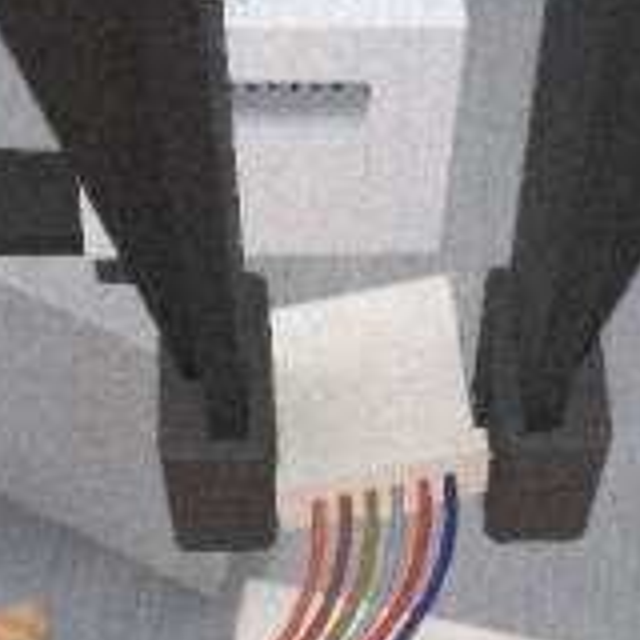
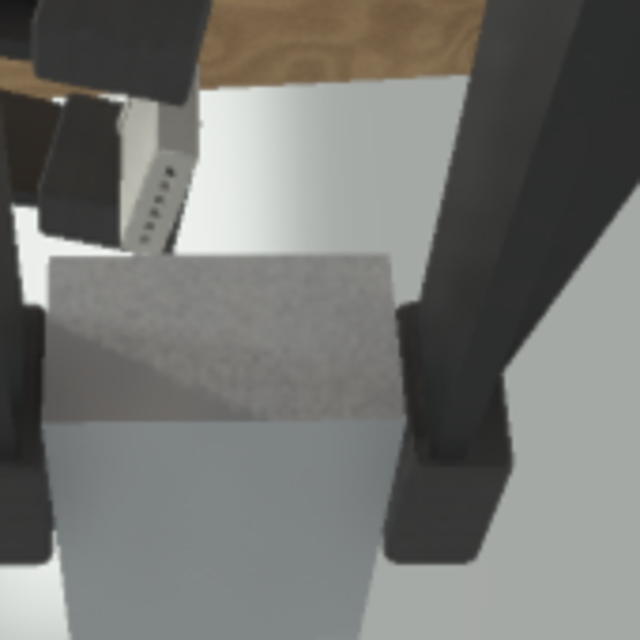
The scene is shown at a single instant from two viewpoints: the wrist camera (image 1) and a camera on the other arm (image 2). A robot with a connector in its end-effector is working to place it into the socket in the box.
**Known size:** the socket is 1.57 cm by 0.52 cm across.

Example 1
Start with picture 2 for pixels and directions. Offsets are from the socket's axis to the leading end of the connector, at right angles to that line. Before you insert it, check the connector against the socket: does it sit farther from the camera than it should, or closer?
Farther
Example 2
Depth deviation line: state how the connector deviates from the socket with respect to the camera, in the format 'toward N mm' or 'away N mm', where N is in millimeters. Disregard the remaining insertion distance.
away 4.6 mm
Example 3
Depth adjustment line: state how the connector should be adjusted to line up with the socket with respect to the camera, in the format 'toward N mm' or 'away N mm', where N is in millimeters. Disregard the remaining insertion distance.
toward 4.6 mm
